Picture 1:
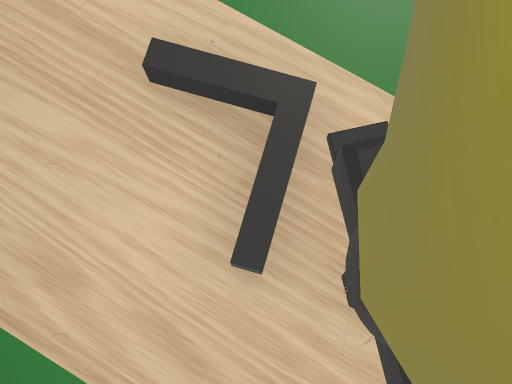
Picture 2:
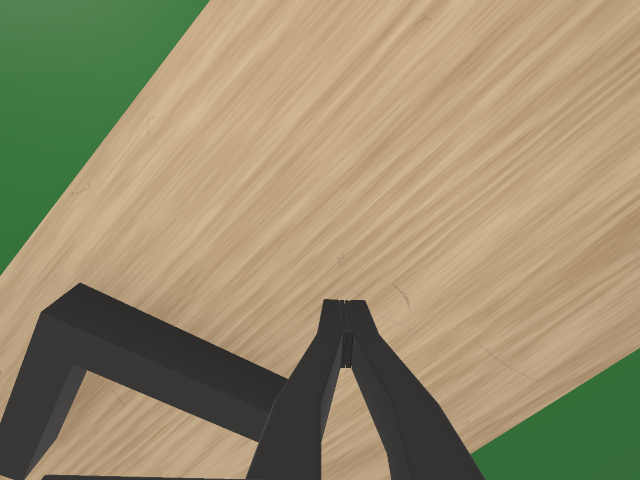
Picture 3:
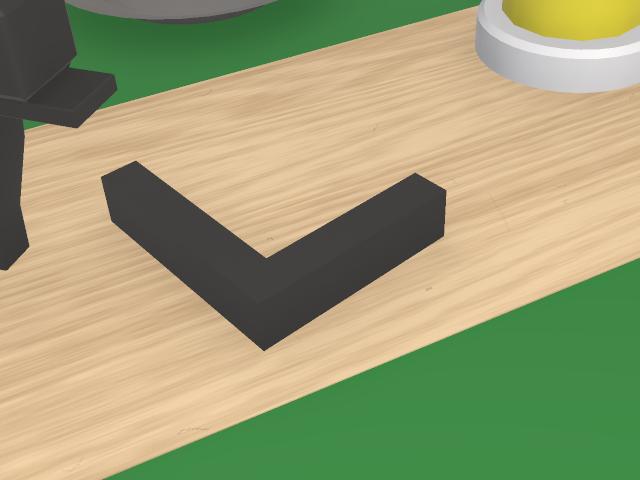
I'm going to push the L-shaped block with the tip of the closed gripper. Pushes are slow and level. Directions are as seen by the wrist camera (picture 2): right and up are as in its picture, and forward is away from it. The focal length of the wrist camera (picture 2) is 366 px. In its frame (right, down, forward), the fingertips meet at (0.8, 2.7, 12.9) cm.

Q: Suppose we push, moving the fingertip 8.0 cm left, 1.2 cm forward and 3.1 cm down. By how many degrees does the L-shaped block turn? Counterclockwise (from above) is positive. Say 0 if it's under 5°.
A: -14

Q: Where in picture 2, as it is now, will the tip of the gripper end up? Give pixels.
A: (135, 391)

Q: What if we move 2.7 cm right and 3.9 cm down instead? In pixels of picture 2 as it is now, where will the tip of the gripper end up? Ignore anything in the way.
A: (421, 428)
